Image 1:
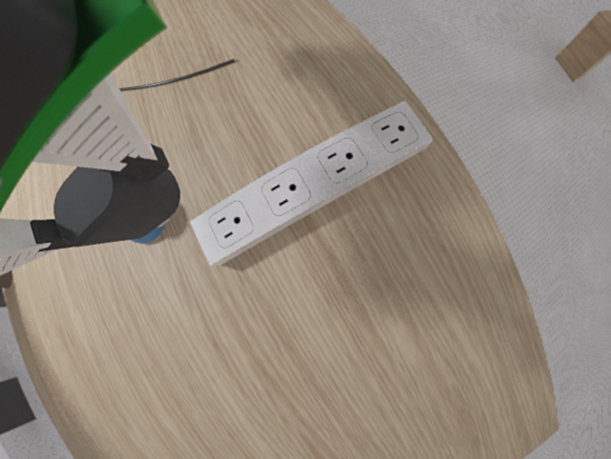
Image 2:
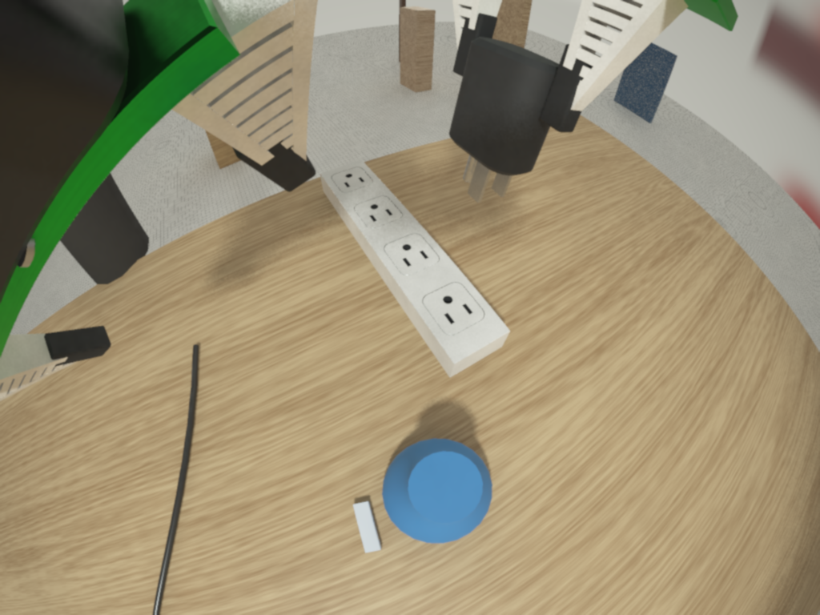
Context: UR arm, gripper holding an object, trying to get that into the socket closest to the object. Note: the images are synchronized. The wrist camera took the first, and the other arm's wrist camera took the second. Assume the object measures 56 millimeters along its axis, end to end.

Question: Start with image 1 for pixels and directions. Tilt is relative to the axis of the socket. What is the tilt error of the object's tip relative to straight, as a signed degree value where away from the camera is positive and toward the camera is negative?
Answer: +5.8°
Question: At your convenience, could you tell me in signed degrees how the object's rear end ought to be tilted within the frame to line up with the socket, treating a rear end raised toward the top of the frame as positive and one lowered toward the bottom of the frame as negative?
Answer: +6.6°
